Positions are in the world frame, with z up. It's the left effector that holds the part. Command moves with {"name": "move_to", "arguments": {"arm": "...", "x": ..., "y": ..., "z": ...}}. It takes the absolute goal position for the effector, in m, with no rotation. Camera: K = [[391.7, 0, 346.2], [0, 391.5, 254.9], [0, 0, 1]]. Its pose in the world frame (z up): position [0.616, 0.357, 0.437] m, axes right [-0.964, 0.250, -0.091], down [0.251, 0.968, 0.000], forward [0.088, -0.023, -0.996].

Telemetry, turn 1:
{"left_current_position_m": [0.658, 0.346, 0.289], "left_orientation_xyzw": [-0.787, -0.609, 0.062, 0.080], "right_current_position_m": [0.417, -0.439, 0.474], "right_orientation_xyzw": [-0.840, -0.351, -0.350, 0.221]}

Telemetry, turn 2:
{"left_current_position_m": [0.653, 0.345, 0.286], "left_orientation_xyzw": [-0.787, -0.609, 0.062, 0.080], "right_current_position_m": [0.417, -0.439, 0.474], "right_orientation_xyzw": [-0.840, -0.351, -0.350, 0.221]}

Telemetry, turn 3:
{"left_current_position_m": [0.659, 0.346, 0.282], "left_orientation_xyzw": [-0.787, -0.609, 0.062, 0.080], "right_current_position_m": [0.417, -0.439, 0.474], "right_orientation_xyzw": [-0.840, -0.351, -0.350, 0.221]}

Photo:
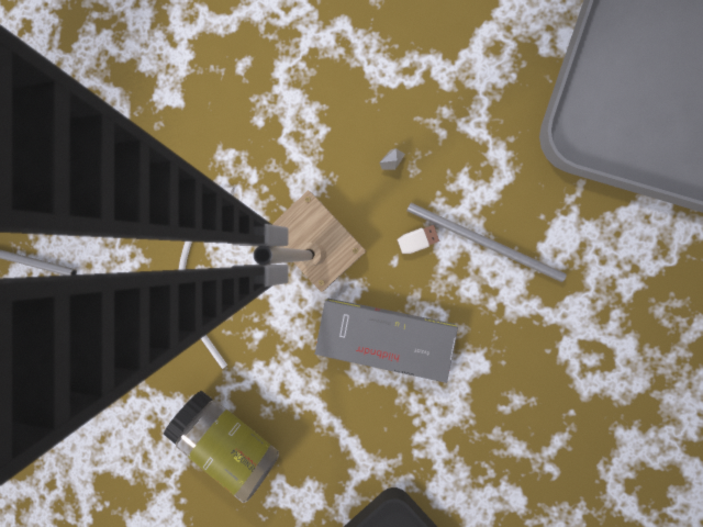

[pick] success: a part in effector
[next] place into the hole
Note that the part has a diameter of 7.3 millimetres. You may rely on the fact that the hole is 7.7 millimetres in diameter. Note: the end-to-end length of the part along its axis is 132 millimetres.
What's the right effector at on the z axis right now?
0.474 m

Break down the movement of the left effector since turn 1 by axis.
[0.001, 0.000, -0.007]

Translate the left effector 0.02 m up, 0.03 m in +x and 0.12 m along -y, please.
{"name": "move_to", "arguments": {"arm": "left", "x": 0.689, "y": 0.226, "z": 0.302}}
